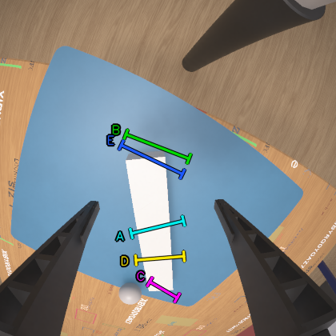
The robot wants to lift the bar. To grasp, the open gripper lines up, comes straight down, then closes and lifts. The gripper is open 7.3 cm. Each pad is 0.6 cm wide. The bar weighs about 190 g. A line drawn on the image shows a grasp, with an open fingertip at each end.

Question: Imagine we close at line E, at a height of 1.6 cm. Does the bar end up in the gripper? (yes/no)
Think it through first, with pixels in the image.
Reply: Open fingertips: (121, 145) and (182, 174)
Way in: clear.
The fingers overlap it by 0.7 cm from their tips.
They meet a corner or a slope.
That's too steep for friction to hold.
Answer: no
